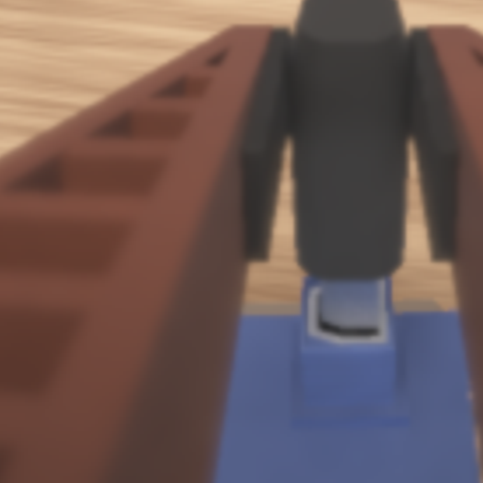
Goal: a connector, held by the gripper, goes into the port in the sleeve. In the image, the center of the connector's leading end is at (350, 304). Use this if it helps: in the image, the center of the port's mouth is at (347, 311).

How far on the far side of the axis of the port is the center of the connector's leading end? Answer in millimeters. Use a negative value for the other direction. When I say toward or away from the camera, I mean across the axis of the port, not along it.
0.8
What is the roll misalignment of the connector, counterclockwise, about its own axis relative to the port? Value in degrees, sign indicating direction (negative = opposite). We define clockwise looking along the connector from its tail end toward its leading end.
-1
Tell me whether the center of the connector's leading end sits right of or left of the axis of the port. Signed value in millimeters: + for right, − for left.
0.4
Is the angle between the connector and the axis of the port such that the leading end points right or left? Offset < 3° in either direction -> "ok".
ok
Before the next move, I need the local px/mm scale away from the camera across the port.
6.0
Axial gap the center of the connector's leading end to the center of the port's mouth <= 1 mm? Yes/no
Yes
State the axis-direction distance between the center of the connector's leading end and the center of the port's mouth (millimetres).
0.3
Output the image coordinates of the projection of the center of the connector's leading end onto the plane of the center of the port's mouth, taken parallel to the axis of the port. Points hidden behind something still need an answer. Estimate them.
(350, 306)
